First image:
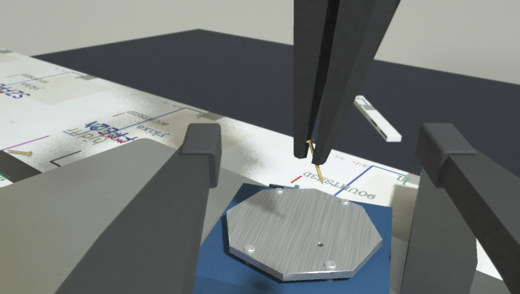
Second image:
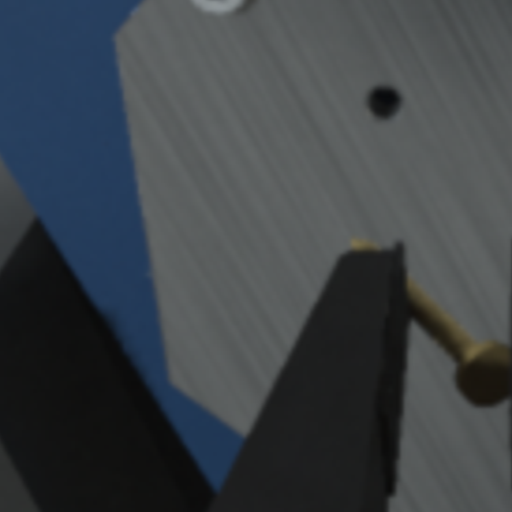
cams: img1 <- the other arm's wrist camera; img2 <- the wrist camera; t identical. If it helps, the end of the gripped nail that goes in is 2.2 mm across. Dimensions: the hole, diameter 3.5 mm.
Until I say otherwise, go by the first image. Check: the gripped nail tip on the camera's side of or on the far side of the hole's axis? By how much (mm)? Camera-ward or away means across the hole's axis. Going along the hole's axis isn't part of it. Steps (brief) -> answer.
The first image: leading end at (322, 184), hole at (320, 244)
The second image: leading end at (352, 238), hole at (384, 104)
Let g be the gap along the axis, d the offset away from the first image's camera, and s the offset to the right in the first image
s ≈ -2.0 mm
In the first image it looks 32.9 mm out along the axis: 0.82 g + 0.58 d = 32.9
In the second image it looks 0.1 mm across the axis (right is positive): 0.73 d - 0.68 s = 0.1
Solving: g = 41.3 mm, d = -1.7 mm
Final answer: 1.7 mm to the camera's side
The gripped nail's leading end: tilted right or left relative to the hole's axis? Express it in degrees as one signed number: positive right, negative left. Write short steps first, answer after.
Leading end at (322, 184)
20 mm back along its center line: (312, 150)
If it were straight, that would be at (326, 152)
The difference has a component of 13.6 px left
At about 1.83 px/mm, that's 13.6 / 1.83 = 7.4 mm
Its rear end leans asin(7.4 / 20) = 22° that way, so its leading end points right
Final answer: +22
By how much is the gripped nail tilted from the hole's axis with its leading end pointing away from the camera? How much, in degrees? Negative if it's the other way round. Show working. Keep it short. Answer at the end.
If it were straight, the gripped nail would be seen about 62° from end-on
It's seen about 79° from end-on
Its rear end leans 79 - 62 = 17° away from the camera, so its leading end points towards the camera
Final answer: -17
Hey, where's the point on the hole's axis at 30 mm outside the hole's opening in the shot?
(324, 201)
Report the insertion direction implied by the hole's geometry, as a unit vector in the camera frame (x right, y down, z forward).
[-0.03, 0.91, 0.41]
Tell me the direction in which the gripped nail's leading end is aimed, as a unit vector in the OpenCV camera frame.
[0.29, 0.95, 0.07]
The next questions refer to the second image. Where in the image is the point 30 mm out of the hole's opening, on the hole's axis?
(357, 215)
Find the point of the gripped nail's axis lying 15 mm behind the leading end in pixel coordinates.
(426, 312)
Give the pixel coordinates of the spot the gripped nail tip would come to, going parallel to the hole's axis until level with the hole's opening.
(391, 79)
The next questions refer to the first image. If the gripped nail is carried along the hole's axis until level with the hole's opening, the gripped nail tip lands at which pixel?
(316, 245)
